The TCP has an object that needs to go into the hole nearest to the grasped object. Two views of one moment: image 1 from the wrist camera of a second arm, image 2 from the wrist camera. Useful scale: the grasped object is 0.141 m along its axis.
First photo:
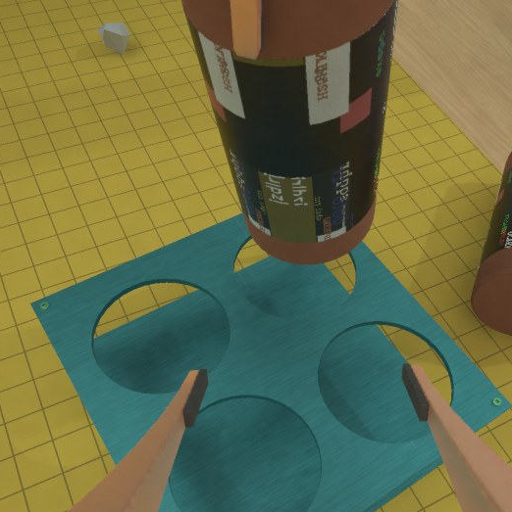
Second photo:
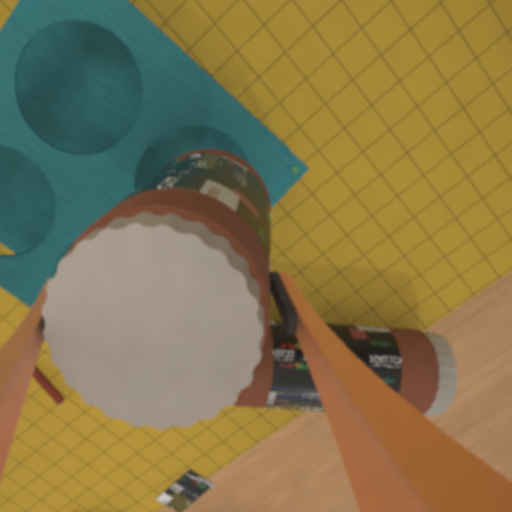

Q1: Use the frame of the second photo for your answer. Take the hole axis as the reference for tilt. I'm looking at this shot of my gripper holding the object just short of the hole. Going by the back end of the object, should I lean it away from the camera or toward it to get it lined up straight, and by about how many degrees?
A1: Away from the camera, 7.9°

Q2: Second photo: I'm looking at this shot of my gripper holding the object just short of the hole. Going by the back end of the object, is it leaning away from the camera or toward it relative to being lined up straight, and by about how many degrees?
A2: Toward the camera, 7.9°

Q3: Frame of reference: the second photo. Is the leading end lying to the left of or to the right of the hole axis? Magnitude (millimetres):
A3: Right, 4.9 mm

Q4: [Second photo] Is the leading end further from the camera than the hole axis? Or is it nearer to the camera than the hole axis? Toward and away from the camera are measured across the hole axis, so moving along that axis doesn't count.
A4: Further

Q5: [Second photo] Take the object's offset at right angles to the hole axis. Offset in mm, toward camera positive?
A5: -4.1 mm
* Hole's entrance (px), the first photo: [295, 268]
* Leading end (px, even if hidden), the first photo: [309, 210]
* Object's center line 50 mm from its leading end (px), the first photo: [302, 127]
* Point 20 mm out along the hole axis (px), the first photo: [298, 241]
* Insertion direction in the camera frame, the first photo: [-0.07, 0.46, 0.89]
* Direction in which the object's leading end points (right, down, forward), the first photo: [0.07, 0.32, 0.95]
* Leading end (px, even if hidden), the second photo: [208, 211]
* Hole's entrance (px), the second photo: [193, 185]
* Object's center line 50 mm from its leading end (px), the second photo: [195, 238]
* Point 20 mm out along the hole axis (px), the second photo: [195, 196]
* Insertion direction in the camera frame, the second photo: [0.00, -0.44, 0.90]
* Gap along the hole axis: 36.5 mm
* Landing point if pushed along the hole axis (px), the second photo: [203, 190]
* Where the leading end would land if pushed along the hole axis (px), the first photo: [303, 261]

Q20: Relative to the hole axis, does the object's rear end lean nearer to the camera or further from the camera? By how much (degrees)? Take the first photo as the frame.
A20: Nearer, 9.7 degrees

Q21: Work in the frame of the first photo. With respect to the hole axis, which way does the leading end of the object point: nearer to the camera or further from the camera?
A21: Further
